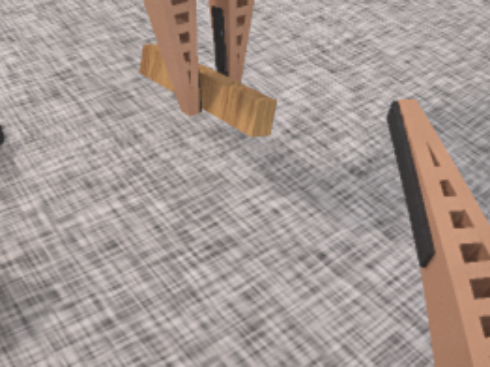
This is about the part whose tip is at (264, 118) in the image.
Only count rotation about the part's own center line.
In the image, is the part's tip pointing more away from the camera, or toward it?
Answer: Toward
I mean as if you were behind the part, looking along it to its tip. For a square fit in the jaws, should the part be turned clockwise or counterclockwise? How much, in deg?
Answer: Clockwise, 17°
